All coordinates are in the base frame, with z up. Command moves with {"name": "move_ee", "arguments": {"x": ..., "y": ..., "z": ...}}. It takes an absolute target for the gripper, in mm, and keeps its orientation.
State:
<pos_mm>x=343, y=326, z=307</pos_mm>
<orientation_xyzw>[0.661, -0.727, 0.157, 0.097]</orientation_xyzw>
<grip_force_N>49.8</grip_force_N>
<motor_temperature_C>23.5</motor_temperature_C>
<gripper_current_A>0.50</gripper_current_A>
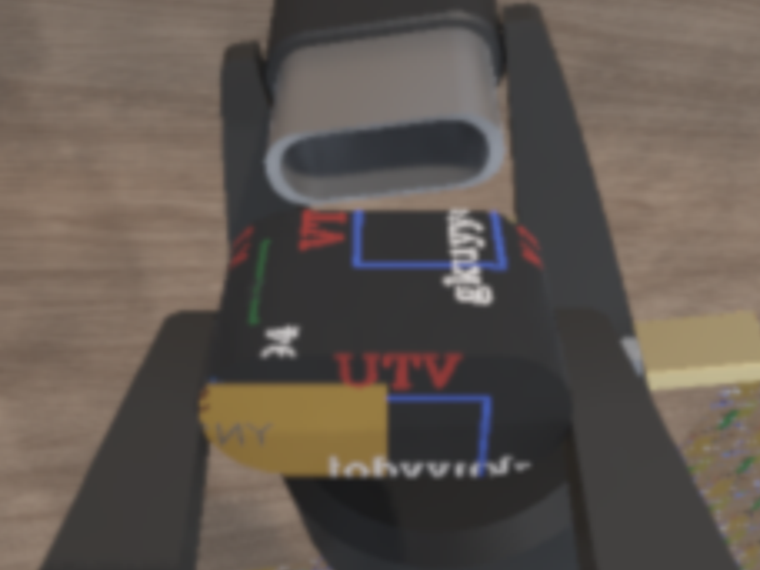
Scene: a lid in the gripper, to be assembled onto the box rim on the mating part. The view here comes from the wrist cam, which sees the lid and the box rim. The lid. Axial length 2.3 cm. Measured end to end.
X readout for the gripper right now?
343
